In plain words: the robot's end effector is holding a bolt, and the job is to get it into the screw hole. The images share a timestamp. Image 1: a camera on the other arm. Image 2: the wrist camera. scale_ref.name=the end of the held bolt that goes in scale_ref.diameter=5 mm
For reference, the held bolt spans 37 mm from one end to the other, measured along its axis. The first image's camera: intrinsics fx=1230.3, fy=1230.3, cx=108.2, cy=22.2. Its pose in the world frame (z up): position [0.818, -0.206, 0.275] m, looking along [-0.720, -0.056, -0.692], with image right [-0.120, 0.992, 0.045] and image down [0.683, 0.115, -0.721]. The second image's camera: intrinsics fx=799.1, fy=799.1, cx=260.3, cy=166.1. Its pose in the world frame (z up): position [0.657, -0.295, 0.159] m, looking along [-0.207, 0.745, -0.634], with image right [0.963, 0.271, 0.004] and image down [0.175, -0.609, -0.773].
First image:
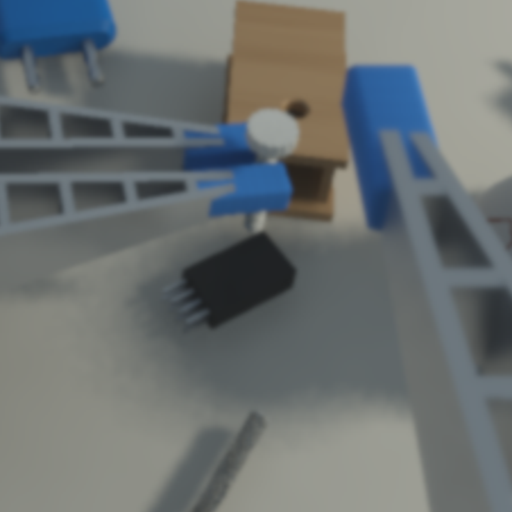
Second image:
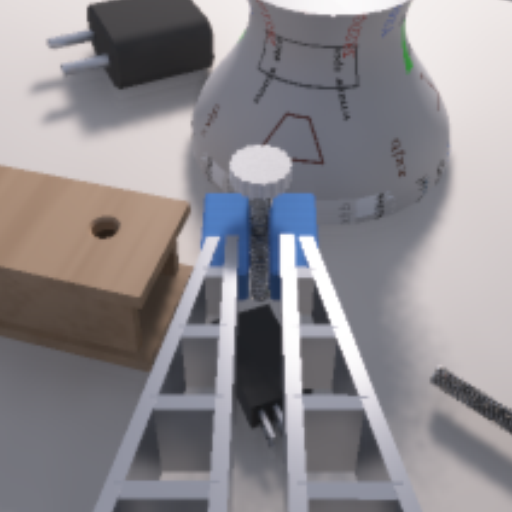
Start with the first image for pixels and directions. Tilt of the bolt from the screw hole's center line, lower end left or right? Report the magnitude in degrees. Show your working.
Lower end at (253, 225)
30 mm back along its center line: (269, 147)
If it were straight, that would be at (269, 147)
The difference has a component of 0.0 px left
At about 4.32 px/mm, that's 0.0 / 4.32 = 0.0 mm
Its tail end leans asin(0.0 / 30) = 0° that way
Answer: 0 deg
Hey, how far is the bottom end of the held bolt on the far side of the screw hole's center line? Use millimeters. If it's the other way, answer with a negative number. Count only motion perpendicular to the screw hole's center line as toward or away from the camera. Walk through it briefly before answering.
The first image: lower end at (253, 225), screw hole at (295, 108)
The second image: lower end at (259, 294), screw hole at (104, 227)
Let g be the gap along the axis, d the offset away from the first image's camera, and s the offset to the right in the first image
s ≈ -4.5 mm
In the first image it looks -30.8 mm out along the axis: 0.69 g + 0.73 d + 0.01 s = -30.8
In the second image it looks 30.5 mm across the axis (right is positive): -0.78 d + 0.62 s = 30.5
Solving: g = 0.6 mm, d = -42.7 mm
Answer: -42.7
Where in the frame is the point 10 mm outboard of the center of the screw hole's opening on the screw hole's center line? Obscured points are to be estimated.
(301, 83)
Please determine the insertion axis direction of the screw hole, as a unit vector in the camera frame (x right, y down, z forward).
[-0.04, 0.72, 0.69]
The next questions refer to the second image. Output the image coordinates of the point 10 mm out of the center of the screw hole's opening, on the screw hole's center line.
(99, 195)
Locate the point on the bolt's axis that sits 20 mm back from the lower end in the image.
(260, 228)
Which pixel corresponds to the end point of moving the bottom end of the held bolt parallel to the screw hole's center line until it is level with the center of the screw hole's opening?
(259, 294)
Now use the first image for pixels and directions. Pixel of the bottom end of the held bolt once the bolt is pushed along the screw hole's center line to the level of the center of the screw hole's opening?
(252, 225)
